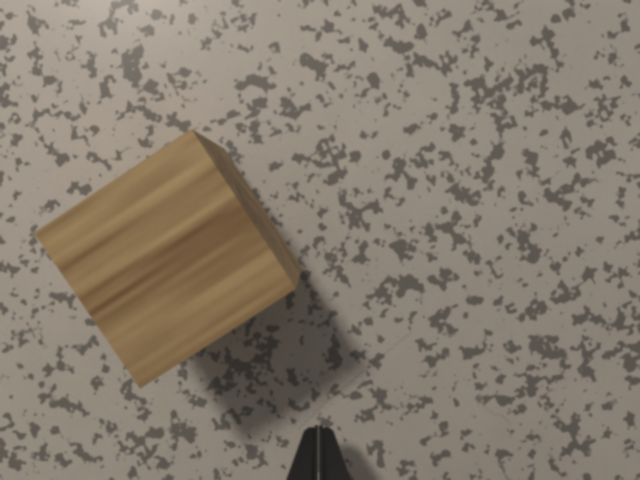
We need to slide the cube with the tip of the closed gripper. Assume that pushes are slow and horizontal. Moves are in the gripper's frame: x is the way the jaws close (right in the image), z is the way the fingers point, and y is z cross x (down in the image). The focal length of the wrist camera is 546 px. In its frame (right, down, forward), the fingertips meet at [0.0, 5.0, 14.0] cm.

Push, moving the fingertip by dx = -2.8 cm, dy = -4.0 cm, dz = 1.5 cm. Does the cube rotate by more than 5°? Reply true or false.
false

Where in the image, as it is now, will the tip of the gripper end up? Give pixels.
[207, 269]

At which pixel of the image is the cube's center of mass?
[188, 252]
